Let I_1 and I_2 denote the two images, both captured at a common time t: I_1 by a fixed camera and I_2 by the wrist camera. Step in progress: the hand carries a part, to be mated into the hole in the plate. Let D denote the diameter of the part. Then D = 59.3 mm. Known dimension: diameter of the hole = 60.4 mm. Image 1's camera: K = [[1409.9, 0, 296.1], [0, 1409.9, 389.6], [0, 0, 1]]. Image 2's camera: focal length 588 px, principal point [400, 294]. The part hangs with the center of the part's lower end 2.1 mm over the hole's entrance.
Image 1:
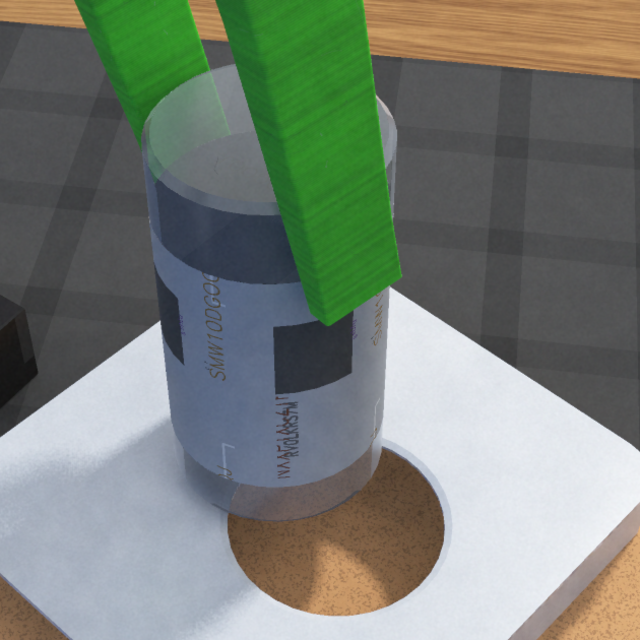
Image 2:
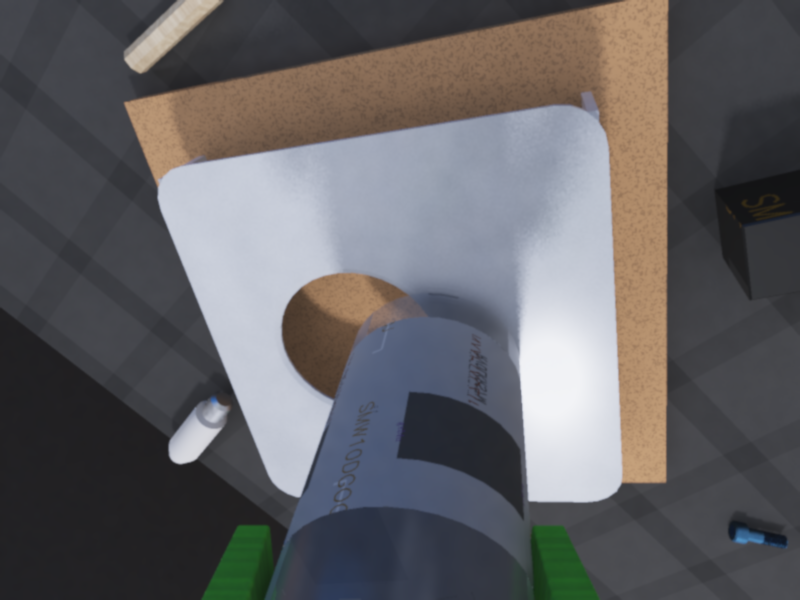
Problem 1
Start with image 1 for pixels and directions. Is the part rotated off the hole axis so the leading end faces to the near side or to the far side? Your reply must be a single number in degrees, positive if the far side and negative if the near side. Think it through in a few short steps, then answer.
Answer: Leading end at [278, 444]
50 mm back along its center line: [274, 317]
If it were straight, that would be at [277, 326]
The difference has a component of 9.7 px to the far side
At about 2.82 px/mm, that's 9.7 / 2.82 = 3.4 mm
Its back end leans asin(3.4 / 50) = 4° that way, so its leading end points to the near side
Final answer: -4

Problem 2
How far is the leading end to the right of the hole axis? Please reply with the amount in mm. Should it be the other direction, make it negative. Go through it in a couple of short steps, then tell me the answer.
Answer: Leading end at [278, 444], hole at [336, 519]
Gap along the axis ≈ 2.1 mm
Pushed straight in, it lands at [278, 449]
Its miss has a component of 58.9 px left
Scale that way ≈ 3.54 px/mm
Offset = 58.9 / 3.54 = 16.6 mm
Final answer: -16.6

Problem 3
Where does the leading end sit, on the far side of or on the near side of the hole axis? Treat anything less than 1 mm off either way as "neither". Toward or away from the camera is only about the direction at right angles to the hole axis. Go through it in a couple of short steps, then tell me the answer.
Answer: Image 1: leading end at [278, 444], hole at [336, 519]
Image 2: leading end at [435, 361], hole at [357, 347]
Let g be the gap along the axis, d the offset away from image 1's camera, and s the offset to the right in image 1
s ≈ -16.6 mm
In image 1 it looks 20.5 mm out along the axis: 0.57 g + 0.82 d + 0.03 s = 20.5
In image 2 it looks 27.4 mm across the axis (right is positive): 0.97 d - 0.24 s = 27.4
Solving: g = 2.1 mm, d = 24.1 mm
Final answer: Far side

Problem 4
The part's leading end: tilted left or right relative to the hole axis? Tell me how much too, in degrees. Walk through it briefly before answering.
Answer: Leading end at [278, 444]
50 mm back along its center line: [274, 317]
If it were straight, that would be at [277, 326]
The difference has a component of 3.1 px left
At about 3.84 px/mm, that's 3.1 / 3.84 = 0.8 mm
Its back end leans asin(0.8 / 50) = 1° that way, so its leading end points right
Final answer: 1° right
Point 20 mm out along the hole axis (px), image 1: [338, 476]
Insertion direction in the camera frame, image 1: [0.00, 0.64, 0.77]
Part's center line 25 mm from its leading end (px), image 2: [428, 408]
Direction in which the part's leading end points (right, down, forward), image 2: [0.13, -0.51, 0.85]
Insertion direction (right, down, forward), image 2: [0.20, -0.48, 0.85]
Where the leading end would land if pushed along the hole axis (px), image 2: [436, 358]
